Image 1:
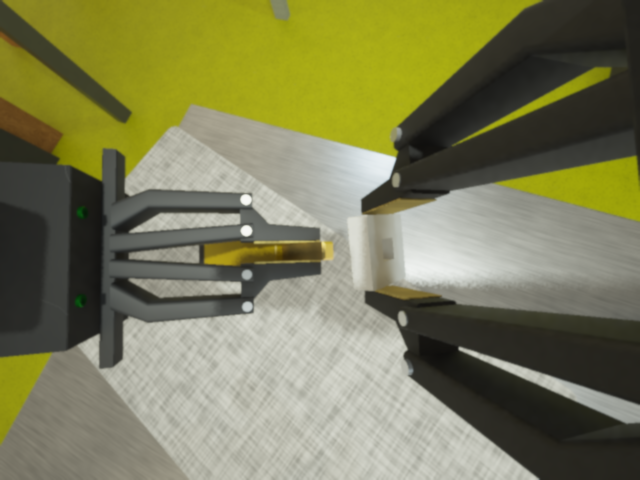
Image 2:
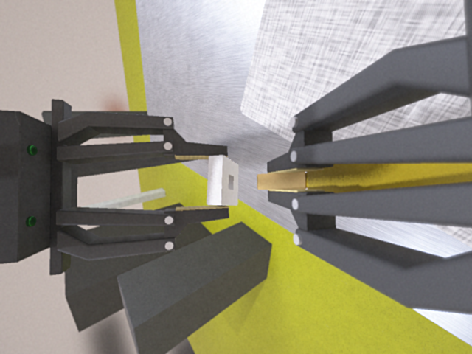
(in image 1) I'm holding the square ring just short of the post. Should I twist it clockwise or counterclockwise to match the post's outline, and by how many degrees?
Clockwise, 6 degrees.

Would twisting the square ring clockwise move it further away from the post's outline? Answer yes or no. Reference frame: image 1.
No

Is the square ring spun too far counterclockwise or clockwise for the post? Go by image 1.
Counterclockwise

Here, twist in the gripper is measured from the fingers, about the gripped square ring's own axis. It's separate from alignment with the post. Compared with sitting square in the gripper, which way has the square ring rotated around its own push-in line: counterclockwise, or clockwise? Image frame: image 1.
It has rotated counterclockwise, by 6 degrees.

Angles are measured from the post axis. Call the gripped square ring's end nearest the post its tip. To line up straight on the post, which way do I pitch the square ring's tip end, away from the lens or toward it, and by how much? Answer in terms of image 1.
Toward the lens, 6°

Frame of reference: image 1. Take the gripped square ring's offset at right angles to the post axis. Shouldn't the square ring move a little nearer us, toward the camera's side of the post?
Yes
